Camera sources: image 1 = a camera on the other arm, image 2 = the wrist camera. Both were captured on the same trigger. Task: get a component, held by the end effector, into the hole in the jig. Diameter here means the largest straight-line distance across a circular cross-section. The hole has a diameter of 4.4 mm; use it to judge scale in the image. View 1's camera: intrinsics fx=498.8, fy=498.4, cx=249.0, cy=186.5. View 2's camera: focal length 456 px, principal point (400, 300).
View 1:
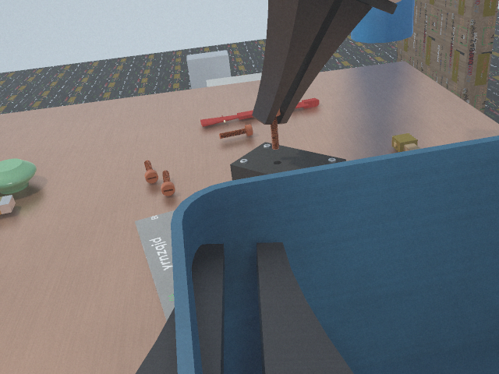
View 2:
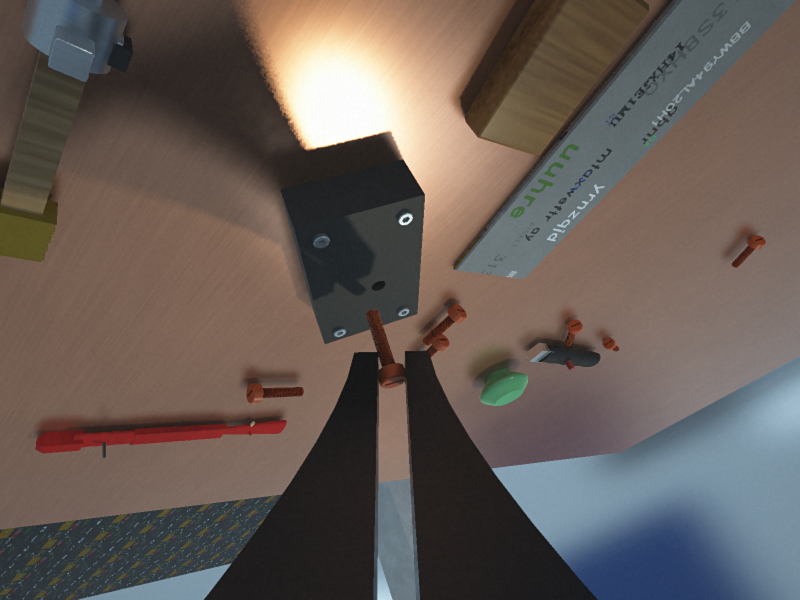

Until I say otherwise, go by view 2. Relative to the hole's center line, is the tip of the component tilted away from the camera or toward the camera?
toward

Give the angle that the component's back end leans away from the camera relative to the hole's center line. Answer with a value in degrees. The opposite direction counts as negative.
2

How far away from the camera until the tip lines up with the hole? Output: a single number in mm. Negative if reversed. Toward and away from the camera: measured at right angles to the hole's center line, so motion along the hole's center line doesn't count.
-2.6

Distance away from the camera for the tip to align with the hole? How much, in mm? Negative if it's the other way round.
-2.6

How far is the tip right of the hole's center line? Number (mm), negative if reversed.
-5.0

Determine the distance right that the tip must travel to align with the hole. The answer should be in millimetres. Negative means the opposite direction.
5.0

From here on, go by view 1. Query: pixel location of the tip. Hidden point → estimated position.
(275, 148)

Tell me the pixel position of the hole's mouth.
(277, 162)

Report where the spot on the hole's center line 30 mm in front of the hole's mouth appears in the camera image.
(272, 110)

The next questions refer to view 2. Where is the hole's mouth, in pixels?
(378, 285)

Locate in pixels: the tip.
(371, 312)

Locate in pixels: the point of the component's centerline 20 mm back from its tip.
(391, 373)

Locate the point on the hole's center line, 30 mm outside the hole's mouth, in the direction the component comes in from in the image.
(417, 372)

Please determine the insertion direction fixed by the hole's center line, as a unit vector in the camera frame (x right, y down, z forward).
[-0.36, -0.76, 0.53]

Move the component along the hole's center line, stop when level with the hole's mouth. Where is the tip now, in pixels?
(365, 297)

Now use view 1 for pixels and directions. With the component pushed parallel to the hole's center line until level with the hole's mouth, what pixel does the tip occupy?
(276, 158)

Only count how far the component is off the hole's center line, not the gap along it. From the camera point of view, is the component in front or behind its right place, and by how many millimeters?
Behind, 5.6 mm

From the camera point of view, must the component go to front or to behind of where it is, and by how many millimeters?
To front, 5.6 mm
